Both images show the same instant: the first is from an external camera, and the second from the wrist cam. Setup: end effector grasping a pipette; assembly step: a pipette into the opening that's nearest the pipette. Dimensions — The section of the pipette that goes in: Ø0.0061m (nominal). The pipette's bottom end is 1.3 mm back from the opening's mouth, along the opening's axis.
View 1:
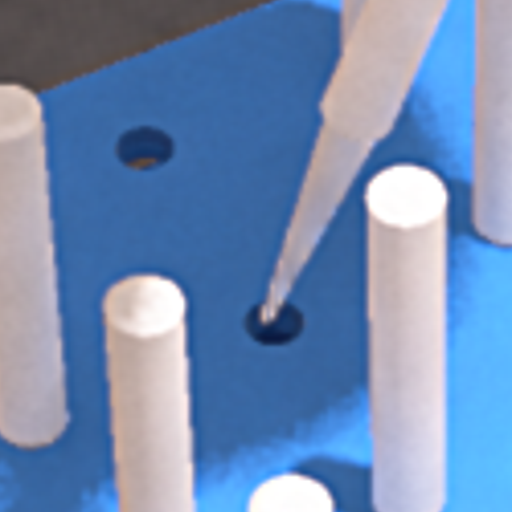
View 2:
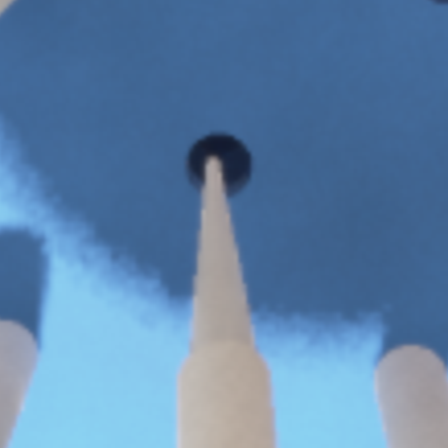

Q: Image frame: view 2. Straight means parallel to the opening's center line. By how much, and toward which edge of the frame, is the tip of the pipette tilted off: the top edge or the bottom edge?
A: 16.7° toward the top edge
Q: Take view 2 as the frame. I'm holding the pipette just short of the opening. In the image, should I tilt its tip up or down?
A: Down
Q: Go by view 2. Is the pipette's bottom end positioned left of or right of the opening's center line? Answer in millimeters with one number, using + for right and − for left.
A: -0.6
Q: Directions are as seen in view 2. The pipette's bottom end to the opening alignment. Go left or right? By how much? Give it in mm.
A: Right, 0.6 mm
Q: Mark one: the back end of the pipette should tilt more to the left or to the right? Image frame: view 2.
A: left
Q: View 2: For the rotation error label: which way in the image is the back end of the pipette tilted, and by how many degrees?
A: Right, 2.3°
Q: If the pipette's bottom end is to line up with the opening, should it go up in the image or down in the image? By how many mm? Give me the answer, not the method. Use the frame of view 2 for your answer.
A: Down, 0.7 mm
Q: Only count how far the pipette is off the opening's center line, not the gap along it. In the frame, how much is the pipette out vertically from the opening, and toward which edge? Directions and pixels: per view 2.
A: 0.7 mm, toward the top edge
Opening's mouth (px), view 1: x=274, y=322
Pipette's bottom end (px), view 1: x=266, y=318
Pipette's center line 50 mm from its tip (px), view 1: x=393, y=31
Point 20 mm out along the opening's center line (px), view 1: x=269, y=204
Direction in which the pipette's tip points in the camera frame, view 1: [-0.37, 0.55, 0.75]
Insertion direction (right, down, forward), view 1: [-0.09, 0.59, 0.80]
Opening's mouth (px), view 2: x=219, y=166
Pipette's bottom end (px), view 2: x=212, y=162
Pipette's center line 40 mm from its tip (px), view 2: x=225, y=408
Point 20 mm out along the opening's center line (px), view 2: x=216, y=215
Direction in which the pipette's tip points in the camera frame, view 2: [-0.04, -0.49, 0.87]
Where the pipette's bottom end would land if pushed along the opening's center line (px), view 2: x=212, y=159
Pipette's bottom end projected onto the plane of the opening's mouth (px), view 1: x=266, y=325
